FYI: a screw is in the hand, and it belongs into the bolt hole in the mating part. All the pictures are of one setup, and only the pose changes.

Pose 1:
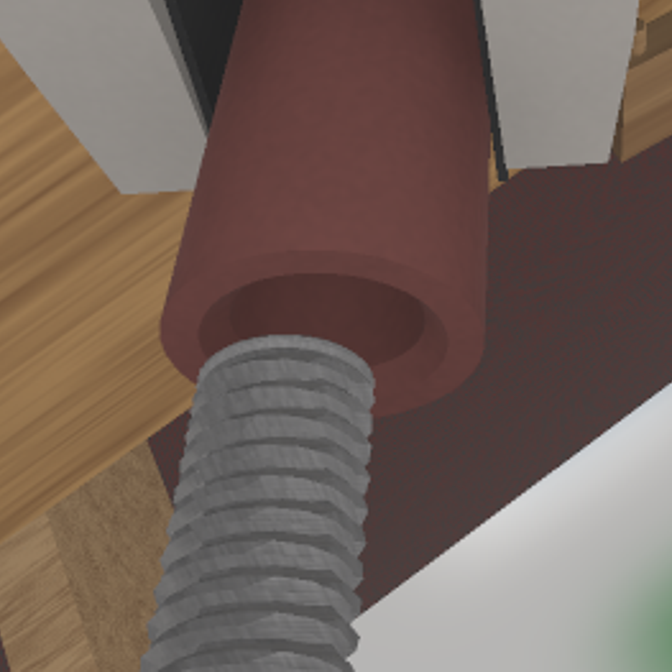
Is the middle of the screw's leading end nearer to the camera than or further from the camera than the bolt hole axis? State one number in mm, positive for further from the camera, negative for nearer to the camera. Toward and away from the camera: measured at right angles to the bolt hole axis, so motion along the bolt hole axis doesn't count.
3
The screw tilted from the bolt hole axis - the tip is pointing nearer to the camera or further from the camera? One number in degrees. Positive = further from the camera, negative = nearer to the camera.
1
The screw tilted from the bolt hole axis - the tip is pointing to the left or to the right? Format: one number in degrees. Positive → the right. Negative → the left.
-2
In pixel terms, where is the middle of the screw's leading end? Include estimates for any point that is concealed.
(287, 379)
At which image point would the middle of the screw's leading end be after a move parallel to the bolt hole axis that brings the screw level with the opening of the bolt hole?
(290, 363)
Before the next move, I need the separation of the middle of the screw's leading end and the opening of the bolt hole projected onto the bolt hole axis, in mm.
1

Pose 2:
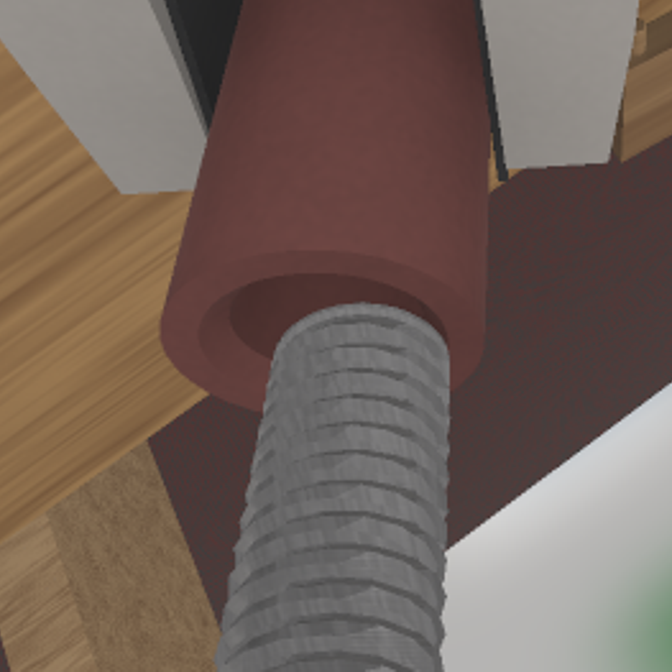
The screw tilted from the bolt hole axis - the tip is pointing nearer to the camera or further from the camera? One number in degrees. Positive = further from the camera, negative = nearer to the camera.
10
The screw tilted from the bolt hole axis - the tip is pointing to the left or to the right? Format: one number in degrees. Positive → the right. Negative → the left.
0
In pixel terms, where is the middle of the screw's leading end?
(362, 359)
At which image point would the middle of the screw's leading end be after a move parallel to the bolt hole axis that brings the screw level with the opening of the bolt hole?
(364, 344)
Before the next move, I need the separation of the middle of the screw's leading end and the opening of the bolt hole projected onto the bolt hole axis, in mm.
1

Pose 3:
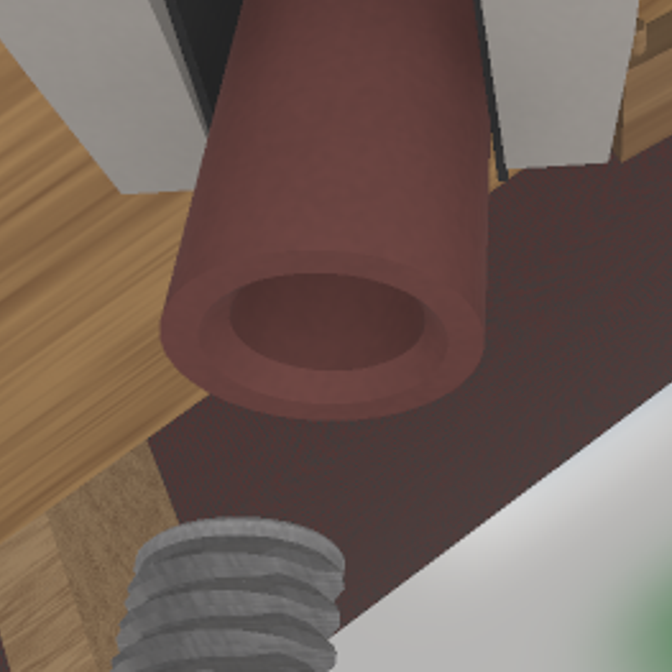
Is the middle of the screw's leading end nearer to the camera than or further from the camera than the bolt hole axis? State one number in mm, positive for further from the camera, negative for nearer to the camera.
0
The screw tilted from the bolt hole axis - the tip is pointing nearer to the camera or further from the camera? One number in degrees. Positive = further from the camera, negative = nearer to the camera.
0
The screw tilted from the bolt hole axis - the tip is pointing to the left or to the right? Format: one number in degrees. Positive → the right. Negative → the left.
0
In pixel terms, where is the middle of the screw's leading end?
(243, 558)
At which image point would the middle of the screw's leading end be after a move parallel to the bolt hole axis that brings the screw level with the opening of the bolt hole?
(281, 335)
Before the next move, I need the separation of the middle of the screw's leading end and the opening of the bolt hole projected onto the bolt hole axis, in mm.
12

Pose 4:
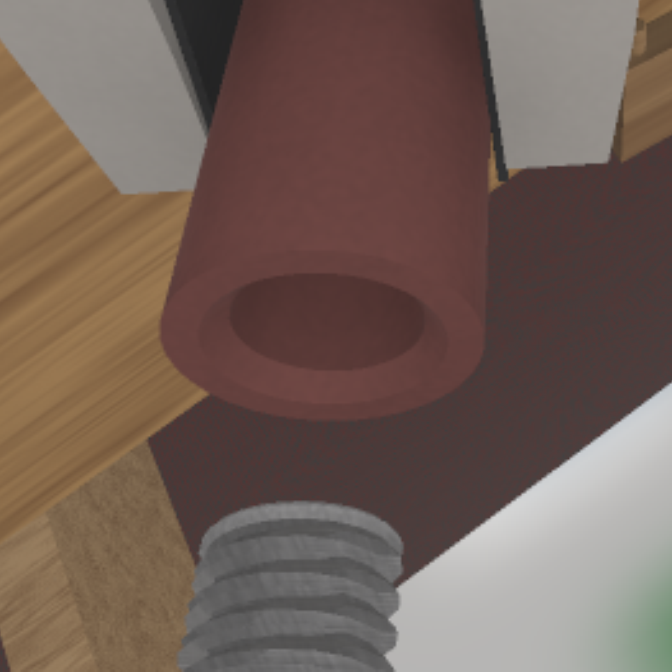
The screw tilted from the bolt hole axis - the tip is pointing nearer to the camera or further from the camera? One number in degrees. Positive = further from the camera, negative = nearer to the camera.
0
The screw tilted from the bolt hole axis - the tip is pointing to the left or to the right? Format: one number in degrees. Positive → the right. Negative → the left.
0
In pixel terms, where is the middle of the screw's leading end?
(304, 542)
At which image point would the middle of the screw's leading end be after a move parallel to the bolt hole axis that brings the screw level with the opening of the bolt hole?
(331, 342)
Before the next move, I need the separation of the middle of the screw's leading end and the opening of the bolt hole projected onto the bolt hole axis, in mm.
11

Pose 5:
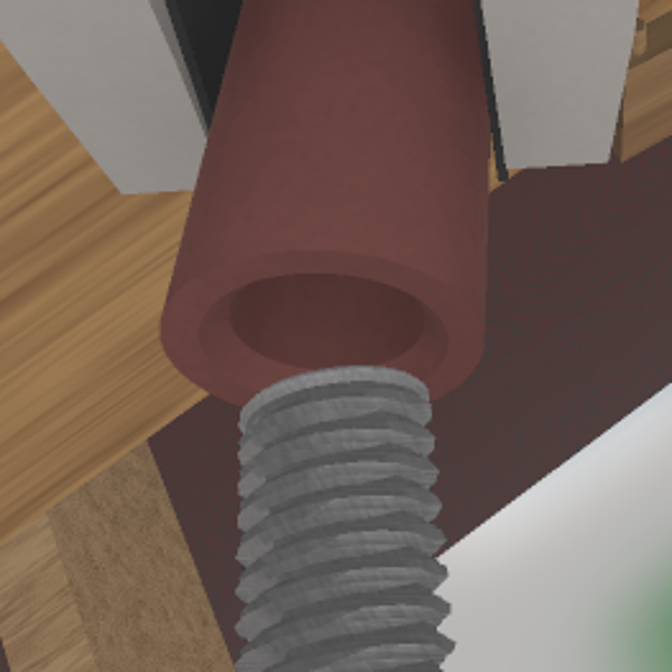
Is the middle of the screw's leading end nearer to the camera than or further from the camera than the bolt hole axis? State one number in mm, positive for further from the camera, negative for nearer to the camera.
-2
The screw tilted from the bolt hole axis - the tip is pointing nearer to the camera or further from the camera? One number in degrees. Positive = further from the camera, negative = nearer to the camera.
-6
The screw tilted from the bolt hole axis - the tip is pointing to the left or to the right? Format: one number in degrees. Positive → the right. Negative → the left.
-9
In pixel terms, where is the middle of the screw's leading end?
(336, 403)
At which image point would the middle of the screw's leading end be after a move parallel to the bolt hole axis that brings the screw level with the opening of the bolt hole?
(345, 327)
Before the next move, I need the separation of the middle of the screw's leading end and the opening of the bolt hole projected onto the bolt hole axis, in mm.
4

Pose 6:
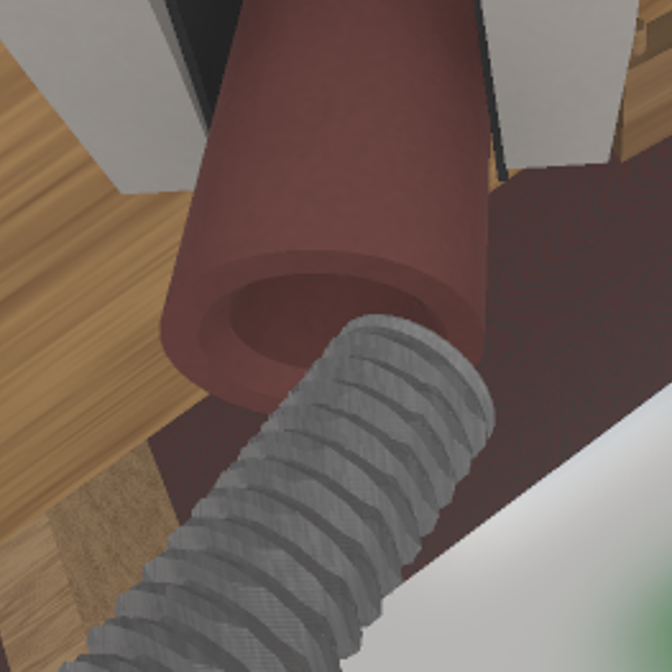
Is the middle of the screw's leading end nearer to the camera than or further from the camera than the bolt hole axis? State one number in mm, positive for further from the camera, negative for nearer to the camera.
-3
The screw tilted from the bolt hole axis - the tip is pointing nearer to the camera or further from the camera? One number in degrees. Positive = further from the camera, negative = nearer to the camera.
5
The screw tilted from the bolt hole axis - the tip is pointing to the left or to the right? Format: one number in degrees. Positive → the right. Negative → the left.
29
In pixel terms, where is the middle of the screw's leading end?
(417, 380)
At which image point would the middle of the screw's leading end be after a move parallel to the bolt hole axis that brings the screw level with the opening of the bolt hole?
(422, 319)
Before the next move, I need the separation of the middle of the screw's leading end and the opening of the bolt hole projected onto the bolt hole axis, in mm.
4

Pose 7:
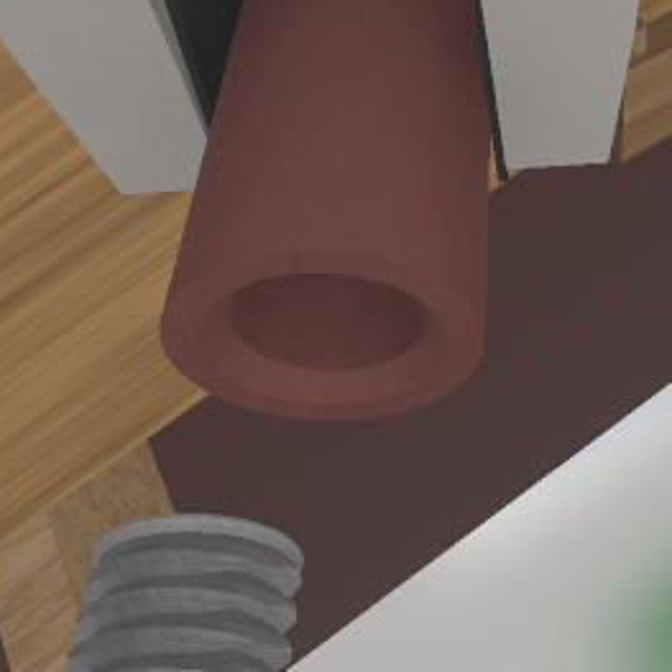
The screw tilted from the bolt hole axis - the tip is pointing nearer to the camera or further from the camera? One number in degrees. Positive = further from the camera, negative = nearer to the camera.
-2
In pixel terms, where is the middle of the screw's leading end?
(201, 552)
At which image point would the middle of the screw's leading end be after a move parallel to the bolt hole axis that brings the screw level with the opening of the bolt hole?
(244, 339)
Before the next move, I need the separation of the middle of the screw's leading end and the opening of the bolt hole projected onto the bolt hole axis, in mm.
11

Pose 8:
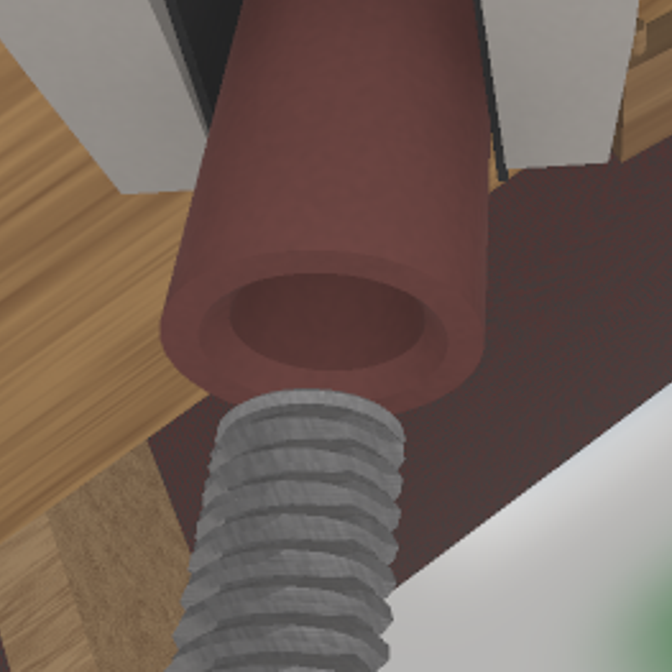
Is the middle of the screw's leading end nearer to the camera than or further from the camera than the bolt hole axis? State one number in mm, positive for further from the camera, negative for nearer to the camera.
0
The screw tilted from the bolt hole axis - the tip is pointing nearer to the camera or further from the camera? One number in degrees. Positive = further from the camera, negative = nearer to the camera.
0
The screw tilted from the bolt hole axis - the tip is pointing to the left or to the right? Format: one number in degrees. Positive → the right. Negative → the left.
0
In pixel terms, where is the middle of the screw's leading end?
(312, 432)
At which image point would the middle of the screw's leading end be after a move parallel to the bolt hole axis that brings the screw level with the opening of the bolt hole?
(325, 342)
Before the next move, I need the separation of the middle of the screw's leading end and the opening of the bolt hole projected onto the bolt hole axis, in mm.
5
